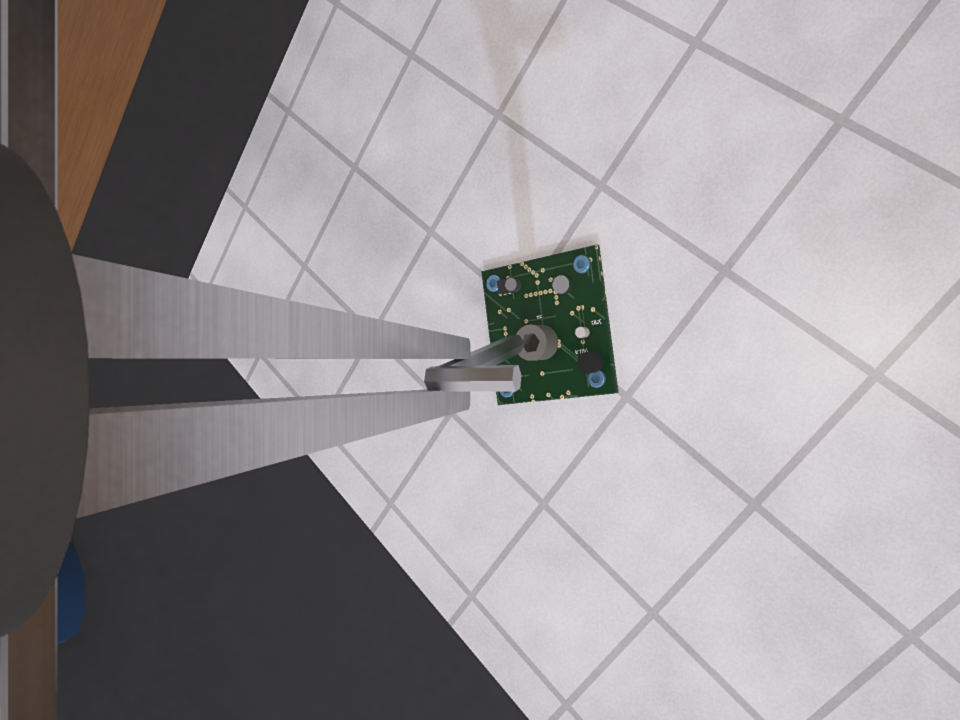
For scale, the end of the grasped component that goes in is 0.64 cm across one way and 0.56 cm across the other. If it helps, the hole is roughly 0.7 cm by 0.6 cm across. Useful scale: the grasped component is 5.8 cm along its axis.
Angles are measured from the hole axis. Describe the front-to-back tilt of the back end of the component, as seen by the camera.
Leaning toward the camera
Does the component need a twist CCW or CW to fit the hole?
It needs a 7° twist CCW.
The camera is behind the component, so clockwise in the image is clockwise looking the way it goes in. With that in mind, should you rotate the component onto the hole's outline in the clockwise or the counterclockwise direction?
Rotate it in the counterclockwise direction.
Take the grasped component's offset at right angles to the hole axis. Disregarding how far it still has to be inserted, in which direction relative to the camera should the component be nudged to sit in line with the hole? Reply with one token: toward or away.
toward
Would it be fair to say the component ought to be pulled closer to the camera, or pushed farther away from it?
pulled
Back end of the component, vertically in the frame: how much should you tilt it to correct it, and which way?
9°, up
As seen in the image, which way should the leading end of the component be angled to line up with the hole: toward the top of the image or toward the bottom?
bottom
